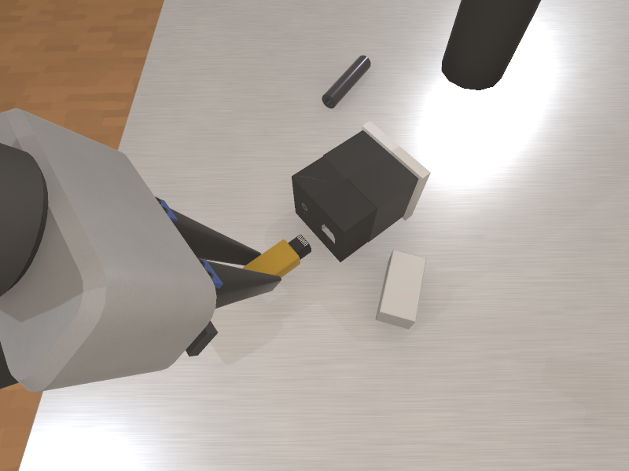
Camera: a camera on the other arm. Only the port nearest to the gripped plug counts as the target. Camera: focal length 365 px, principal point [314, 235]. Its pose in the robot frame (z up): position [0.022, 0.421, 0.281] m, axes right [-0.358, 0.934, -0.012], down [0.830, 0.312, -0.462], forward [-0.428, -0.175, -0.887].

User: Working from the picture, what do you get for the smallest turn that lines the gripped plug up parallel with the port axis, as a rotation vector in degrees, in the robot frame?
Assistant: [0, 0, 0]

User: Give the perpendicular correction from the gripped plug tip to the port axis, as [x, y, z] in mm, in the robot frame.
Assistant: [2.3, 3.8, -1.4]

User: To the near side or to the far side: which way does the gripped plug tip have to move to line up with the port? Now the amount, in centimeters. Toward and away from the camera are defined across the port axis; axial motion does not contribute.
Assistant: Can't tell exactly from this view: probably between 0.60 cm to the near side and 0.50 cm to the far side. A closer look or another angle would help.

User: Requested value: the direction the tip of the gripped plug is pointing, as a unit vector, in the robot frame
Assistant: [-0.86, 0.51, 0.00]
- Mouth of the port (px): [328, 233]
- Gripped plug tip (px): [305, 242]
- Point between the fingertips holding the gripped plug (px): [266, 271]
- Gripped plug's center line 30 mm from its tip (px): [272, 265]
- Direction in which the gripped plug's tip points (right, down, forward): [0.78, -0.56, 0.28]
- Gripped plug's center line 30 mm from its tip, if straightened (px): [272, 264]
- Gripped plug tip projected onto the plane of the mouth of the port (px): [324, 228]
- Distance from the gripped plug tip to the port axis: 0.47 cm
